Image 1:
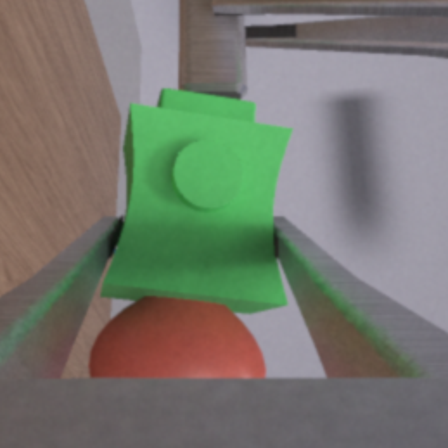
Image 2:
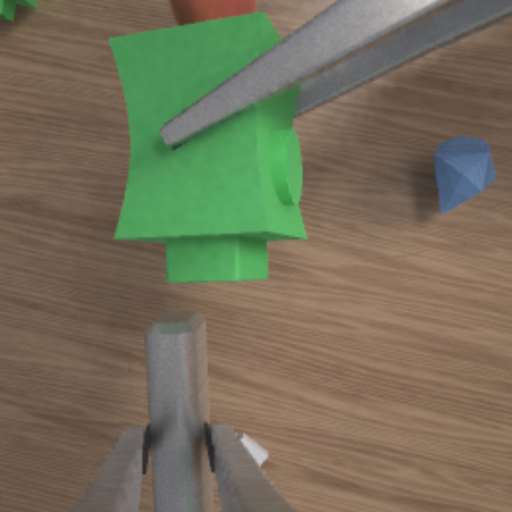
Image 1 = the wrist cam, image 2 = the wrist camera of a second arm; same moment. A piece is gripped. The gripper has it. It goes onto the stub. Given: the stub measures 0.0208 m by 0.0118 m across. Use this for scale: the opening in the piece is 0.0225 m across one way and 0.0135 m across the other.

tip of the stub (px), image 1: (213, 97)
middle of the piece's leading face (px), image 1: (204, 106)
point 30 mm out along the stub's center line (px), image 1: (214, 194)
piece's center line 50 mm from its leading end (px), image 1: (186, 293)
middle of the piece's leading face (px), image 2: (220, 280)
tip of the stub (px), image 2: (175, 316)
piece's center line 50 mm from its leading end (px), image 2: (214, 62)
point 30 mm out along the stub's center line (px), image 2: (169, 185)
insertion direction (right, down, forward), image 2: [0.05, 0.99, 0.11]
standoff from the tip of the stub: 7.7 mm
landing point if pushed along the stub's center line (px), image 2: (221, 314)
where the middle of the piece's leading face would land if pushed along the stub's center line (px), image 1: (203, 81)

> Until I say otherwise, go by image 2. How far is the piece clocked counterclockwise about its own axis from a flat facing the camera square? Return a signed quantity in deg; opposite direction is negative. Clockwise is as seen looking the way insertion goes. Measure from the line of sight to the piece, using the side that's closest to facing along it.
-18

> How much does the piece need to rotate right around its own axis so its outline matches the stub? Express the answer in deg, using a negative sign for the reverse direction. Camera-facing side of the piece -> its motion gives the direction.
10

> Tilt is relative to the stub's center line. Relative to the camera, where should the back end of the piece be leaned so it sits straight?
Toward the camera

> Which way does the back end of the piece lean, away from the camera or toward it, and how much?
Away from the camera, 6 degrees.

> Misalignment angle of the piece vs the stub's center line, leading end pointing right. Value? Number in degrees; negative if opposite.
-1

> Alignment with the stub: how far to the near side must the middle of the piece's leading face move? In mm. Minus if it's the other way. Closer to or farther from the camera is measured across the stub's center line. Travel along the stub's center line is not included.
1.0

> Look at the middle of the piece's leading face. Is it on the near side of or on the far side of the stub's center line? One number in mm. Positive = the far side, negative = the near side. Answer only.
1.0

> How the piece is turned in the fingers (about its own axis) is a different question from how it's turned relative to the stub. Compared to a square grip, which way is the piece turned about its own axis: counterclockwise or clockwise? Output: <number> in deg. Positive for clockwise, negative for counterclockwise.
10

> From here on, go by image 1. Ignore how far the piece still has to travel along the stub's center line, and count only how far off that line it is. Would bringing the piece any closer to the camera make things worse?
Yes

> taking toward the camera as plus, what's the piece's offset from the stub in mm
+10.3 mm
